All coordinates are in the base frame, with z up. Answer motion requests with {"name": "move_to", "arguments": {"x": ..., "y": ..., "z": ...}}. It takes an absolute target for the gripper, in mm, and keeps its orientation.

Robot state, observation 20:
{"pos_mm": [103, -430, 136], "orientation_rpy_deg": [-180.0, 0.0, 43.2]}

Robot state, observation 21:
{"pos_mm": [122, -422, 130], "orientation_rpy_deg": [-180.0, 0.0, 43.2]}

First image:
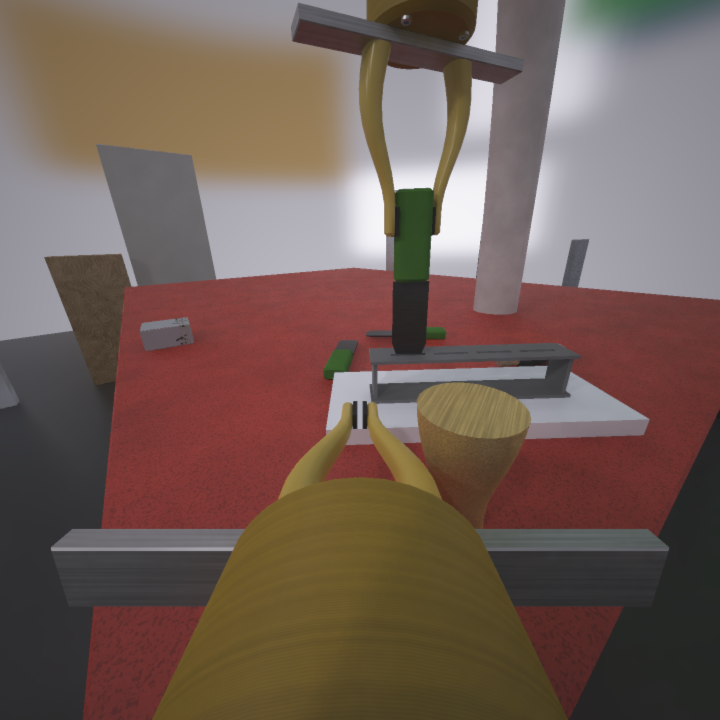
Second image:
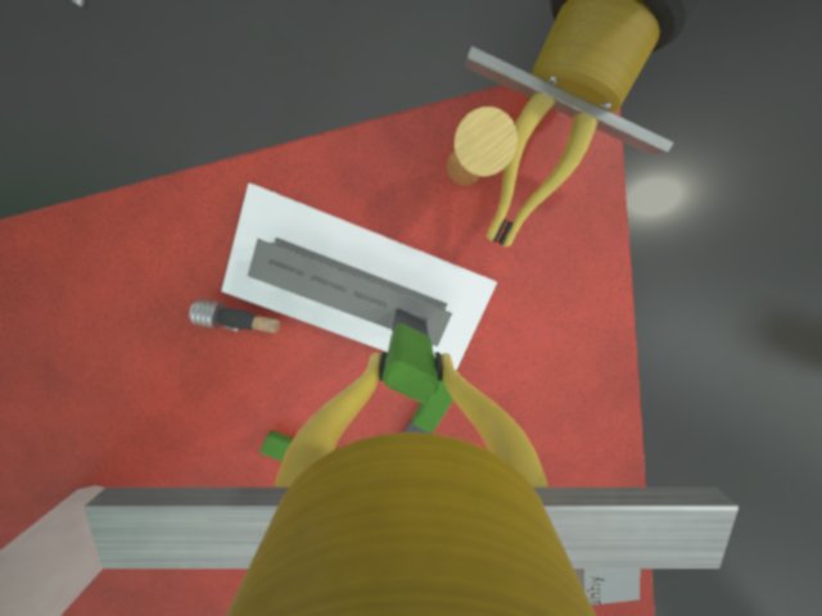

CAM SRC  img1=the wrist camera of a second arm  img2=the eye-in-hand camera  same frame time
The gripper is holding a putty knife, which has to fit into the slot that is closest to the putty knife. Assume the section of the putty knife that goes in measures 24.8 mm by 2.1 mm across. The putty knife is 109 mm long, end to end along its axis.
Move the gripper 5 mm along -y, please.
{"name": "move_to", "arguments": {"x": 122, "y": -427, "z": 130}}
